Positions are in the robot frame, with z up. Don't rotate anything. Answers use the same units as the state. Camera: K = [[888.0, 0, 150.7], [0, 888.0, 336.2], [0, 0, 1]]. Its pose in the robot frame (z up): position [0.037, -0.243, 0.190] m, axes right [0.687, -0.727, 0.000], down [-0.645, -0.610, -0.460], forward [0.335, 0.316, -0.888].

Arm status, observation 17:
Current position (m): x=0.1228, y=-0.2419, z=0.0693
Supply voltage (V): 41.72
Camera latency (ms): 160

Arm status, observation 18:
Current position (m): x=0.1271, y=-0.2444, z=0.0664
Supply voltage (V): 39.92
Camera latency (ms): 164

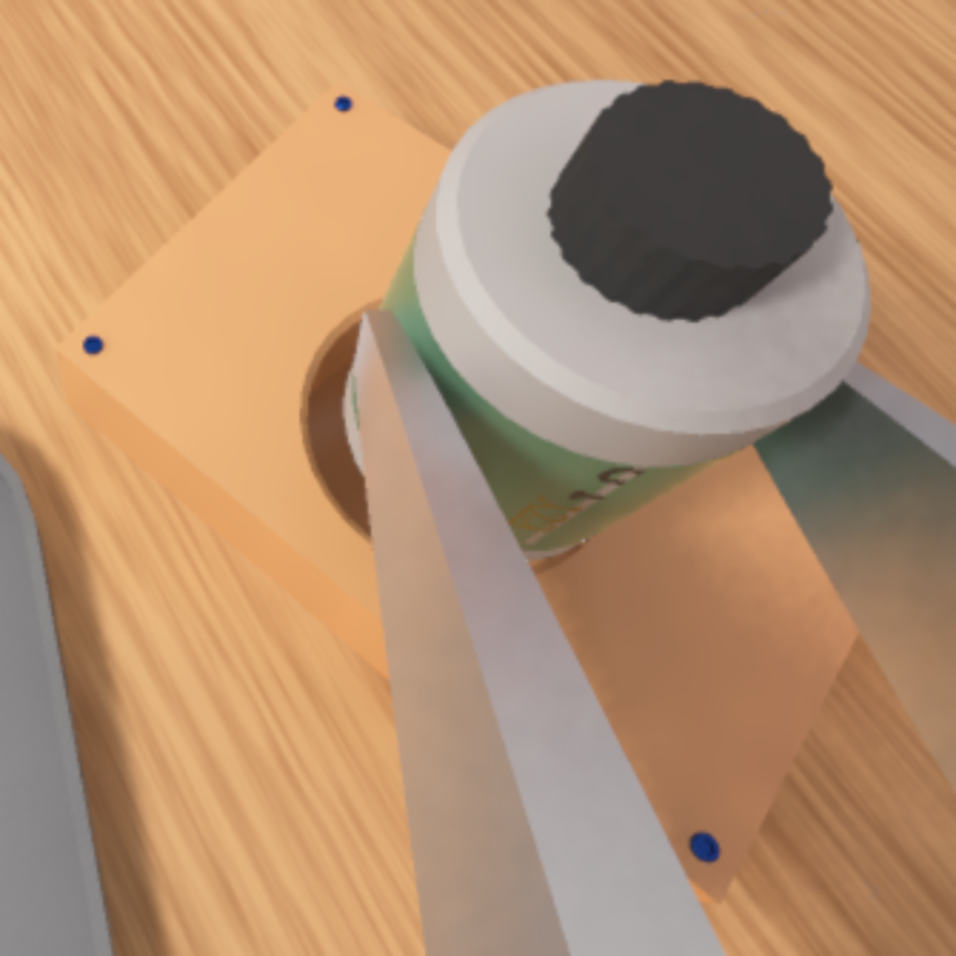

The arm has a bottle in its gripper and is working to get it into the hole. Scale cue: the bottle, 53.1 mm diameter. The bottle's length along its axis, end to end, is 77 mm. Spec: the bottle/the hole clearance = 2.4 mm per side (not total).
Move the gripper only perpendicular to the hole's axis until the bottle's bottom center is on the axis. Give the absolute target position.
x=0.1260, y=-0.2409, z=0.0664

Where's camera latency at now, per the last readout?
164 ms

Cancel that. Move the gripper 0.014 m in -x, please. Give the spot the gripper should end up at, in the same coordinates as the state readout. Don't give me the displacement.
x=0.1131, y=-0.2444, z=0.0664
